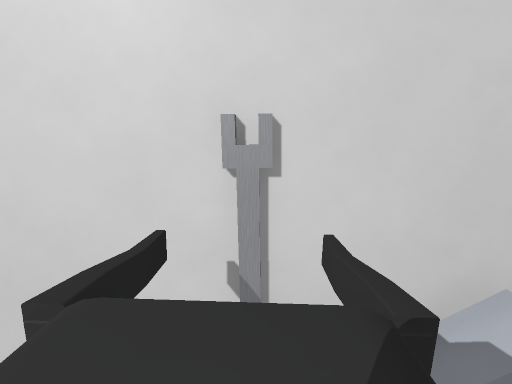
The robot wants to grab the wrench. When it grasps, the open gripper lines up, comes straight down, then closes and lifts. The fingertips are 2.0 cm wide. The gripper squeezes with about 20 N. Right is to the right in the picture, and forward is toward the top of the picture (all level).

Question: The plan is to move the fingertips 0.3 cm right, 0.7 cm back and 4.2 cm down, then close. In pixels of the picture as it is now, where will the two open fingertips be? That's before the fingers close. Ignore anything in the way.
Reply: (190, 233) and (314, 236)

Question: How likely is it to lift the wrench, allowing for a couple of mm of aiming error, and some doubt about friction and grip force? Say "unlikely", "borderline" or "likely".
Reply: borderline
